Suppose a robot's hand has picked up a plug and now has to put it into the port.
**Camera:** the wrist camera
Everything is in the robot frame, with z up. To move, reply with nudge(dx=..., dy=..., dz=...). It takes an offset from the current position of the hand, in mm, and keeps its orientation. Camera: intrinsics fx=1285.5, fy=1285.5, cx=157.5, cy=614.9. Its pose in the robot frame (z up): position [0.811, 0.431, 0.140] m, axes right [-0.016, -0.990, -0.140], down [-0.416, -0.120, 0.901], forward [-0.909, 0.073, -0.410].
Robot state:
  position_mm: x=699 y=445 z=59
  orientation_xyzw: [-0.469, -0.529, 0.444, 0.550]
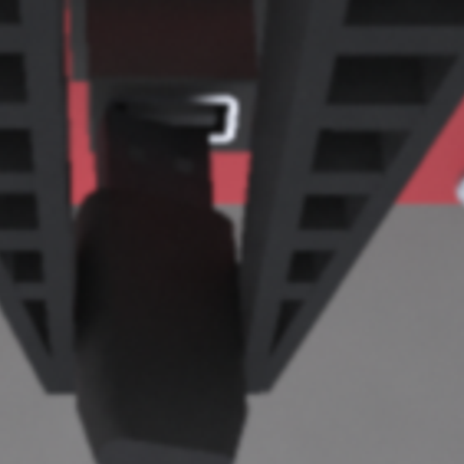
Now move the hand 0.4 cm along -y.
nudge(dx=0, dy=-4, dz=0)
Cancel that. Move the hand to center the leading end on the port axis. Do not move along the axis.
nudge(dx=2, dy=-2, dz=0)
